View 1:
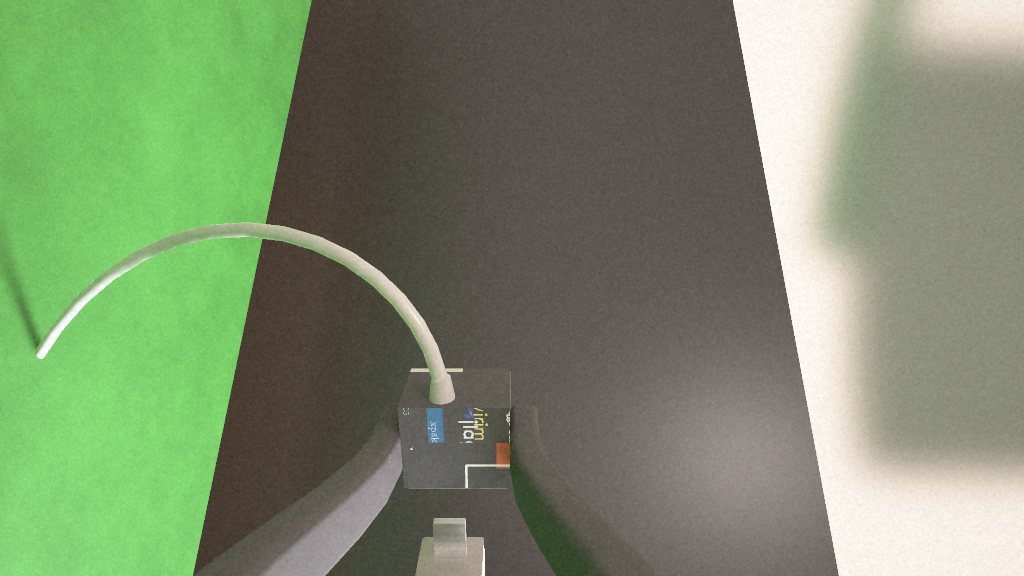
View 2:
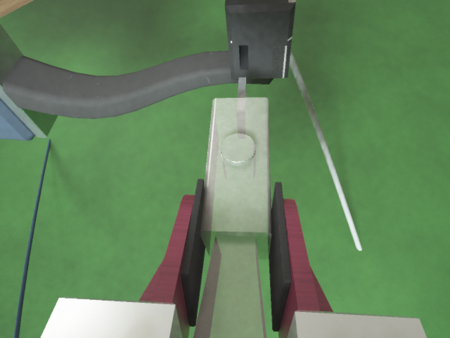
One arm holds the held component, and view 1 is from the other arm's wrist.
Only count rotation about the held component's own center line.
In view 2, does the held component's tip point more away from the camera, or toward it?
Away
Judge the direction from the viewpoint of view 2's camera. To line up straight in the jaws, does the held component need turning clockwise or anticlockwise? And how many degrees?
4° clockwise
